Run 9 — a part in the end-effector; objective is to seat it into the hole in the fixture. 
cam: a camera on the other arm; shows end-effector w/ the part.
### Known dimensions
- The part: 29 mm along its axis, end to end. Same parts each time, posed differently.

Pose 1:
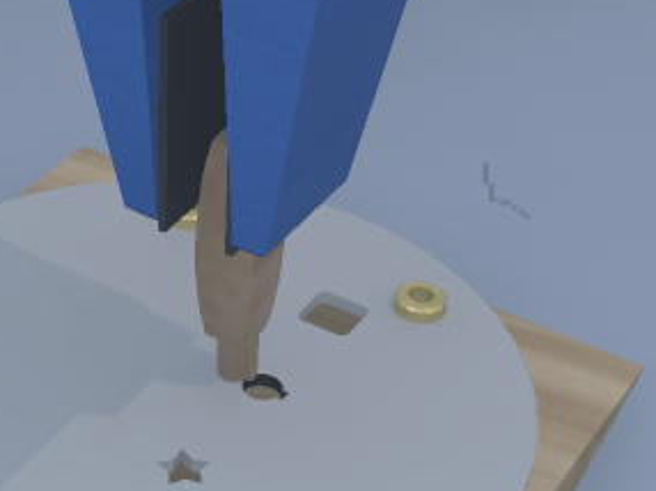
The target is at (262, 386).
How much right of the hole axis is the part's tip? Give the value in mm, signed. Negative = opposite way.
-3.0
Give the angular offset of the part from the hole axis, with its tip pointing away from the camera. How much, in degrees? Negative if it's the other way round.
3
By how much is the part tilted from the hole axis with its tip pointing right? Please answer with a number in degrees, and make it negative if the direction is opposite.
2
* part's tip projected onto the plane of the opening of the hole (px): (233, 372)

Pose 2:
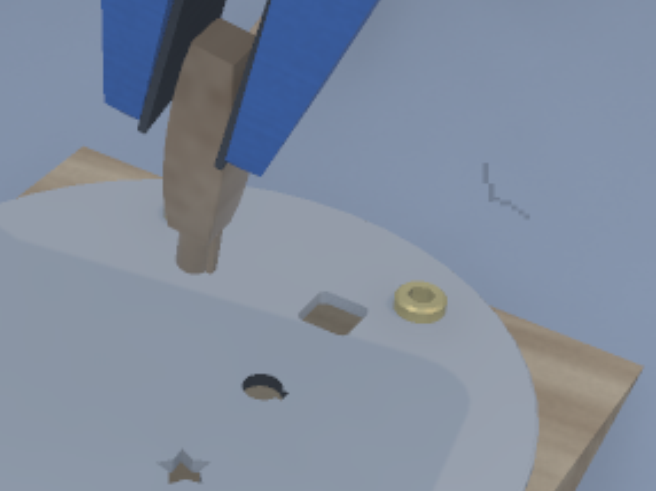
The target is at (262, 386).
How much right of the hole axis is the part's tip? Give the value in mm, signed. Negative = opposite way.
-7.8
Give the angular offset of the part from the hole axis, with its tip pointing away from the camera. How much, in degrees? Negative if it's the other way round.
11
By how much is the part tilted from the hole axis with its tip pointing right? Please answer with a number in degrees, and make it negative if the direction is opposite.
-3
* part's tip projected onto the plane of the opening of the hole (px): (187, 353)

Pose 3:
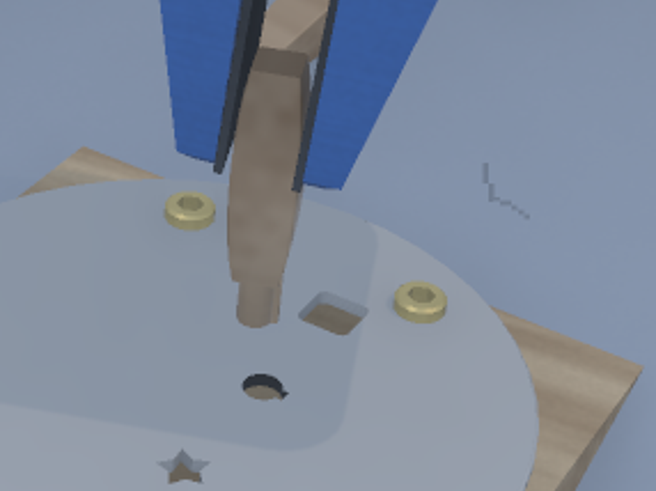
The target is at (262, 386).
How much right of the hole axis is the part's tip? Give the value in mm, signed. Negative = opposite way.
-1.5
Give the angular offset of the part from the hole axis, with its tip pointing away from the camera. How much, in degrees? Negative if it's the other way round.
-1
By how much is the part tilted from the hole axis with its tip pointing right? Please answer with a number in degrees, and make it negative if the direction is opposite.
0
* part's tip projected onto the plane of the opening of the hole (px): (248, 380)

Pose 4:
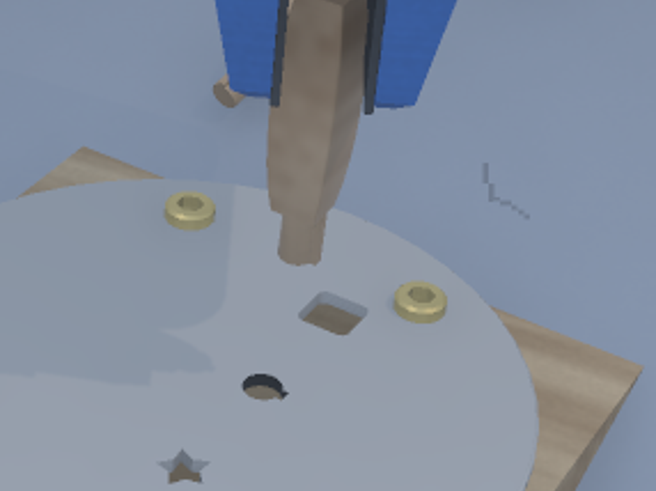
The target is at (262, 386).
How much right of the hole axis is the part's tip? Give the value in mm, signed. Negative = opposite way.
2.0
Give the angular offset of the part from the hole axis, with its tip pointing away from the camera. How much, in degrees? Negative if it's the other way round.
-1
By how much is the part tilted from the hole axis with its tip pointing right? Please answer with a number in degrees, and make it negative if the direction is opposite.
-1
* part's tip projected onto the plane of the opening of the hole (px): (282, 388)

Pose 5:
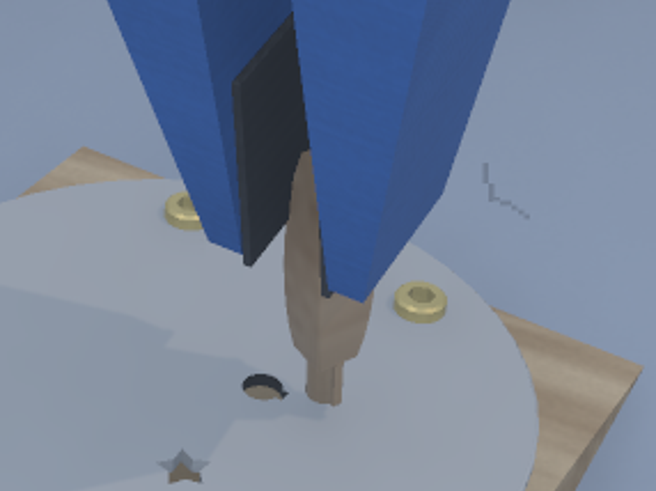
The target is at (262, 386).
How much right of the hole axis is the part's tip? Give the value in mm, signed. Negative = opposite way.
6.1
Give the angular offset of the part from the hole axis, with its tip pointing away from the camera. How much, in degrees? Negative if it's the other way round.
5
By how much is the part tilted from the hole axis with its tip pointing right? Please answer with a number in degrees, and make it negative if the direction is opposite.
3
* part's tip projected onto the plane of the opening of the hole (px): (321, 408)

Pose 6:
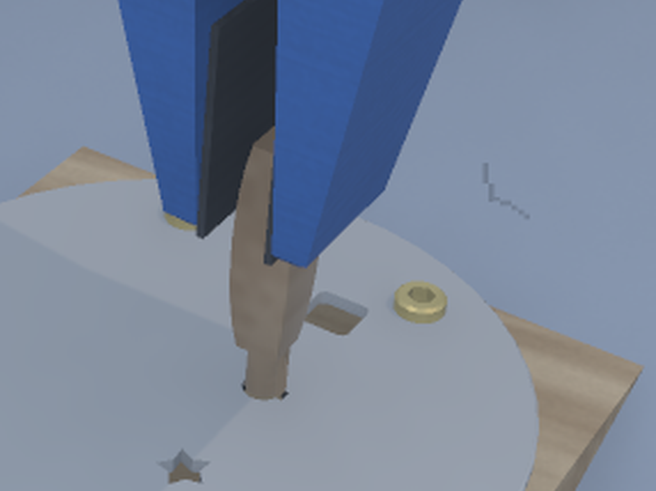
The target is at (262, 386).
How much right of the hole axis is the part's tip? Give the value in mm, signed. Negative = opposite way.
0.0
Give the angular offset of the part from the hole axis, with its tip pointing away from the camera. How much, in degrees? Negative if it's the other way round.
0
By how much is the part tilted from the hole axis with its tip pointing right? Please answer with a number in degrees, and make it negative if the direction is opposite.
0
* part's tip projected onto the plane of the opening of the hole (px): (262, 386)
